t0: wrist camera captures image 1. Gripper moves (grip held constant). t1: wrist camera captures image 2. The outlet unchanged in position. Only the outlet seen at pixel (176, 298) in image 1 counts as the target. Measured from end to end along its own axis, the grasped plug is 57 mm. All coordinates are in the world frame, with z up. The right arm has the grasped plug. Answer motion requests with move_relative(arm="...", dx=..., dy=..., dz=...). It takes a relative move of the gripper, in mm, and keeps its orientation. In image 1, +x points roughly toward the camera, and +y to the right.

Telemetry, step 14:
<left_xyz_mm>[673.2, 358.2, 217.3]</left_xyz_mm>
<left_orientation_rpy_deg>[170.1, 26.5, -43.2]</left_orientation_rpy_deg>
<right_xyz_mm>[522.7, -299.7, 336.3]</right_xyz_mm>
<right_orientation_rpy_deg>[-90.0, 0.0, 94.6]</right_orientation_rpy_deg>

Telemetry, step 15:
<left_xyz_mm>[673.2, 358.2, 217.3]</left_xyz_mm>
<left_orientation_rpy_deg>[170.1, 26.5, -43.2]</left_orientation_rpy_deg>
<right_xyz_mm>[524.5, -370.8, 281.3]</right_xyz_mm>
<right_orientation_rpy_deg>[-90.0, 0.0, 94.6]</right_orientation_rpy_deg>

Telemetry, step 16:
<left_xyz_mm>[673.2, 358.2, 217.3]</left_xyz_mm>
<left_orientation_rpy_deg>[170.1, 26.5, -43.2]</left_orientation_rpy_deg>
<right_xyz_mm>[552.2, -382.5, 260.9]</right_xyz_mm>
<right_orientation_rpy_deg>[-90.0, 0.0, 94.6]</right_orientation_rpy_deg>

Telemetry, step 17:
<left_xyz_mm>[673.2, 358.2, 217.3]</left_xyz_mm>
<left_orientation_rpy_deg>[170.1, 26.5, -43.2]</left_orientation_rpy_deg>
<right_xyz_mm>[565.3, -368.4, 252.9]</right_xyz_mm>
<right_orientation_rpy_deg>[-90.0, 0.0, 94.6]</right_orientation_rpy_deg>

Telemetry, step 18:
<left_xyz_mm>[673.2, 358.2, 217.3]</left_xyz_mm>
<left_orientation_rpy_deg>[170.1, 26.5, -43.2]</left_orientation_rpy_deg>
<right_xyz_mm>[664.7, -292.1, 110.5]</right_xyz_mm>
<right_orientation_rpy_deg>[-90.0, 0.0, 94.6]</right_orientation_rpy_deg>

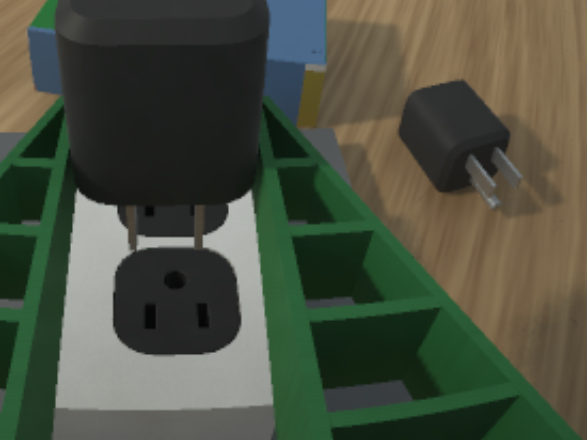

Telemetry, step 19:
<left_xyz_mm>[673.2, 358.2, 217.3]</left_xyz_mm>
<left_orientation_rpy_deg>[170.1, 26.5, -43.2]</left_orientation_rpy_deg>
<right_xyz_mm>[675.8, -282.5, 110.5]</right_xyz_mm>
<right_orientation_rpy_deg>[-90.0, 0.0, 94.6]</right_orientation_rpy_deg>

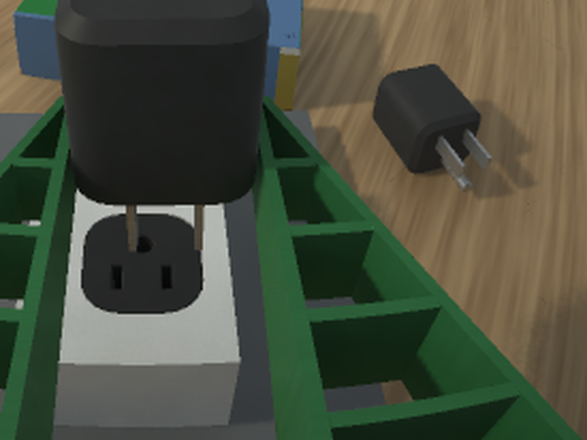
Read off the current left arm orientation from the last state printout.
[170.1, 26.5, -43.2]

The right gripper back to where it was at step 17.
move_relative(arm="right", dx=-110.5, dy=-85.9, dz=142.4)
